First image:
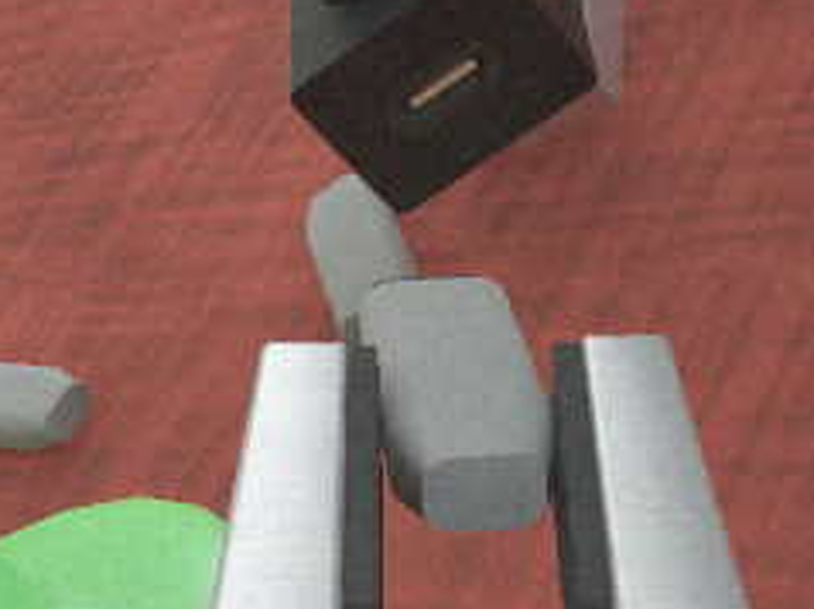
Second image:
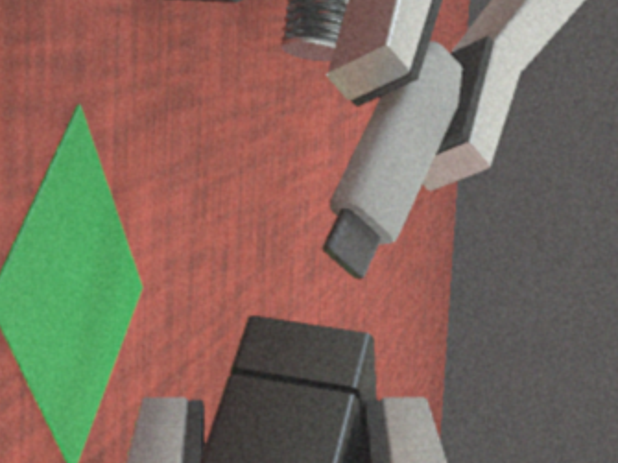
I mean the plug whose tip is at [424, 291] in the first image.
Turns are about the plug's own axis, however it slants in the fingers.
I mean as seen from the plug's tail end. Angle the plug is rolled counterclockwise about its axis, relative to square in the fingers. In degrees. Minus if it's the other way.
0.7
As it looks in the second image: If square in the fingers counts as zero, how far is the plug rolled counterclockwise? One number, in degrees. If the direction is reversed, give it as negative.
-0.7
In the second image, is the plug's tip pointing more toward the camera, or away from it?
toward
